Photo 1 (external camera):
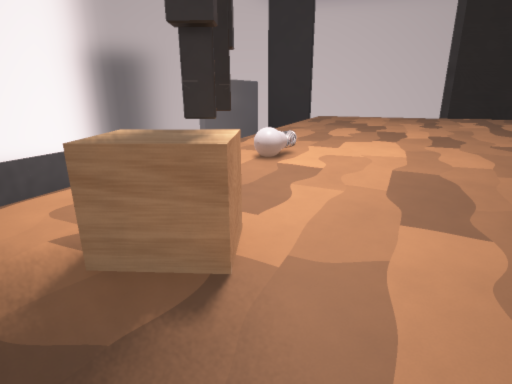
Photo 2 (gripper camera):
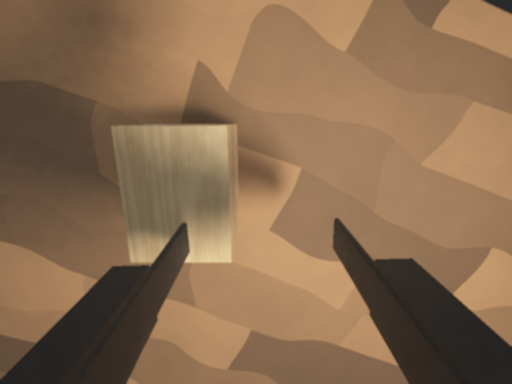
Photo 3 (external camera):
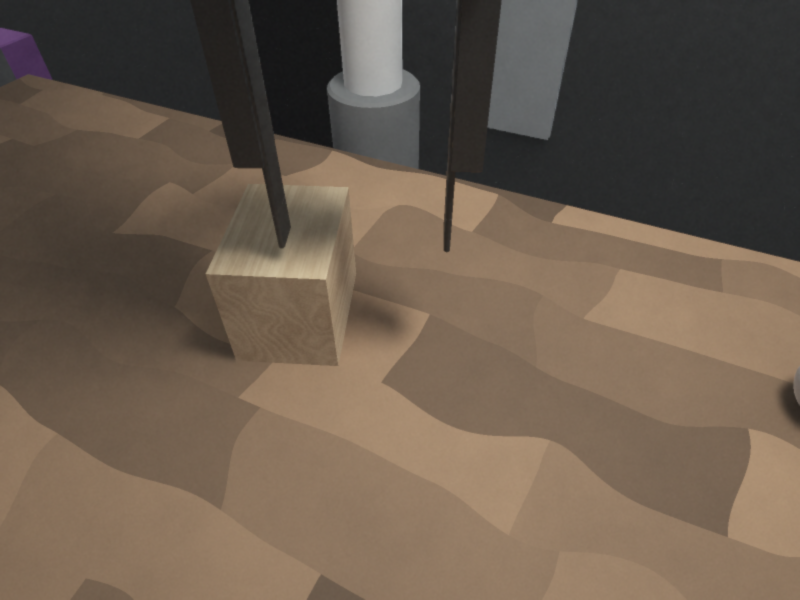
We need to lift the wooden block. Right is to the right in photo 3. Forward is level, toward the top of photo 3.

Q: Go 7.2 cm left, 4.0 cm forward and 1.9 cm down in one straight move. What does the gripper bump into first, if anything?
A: The wooden block
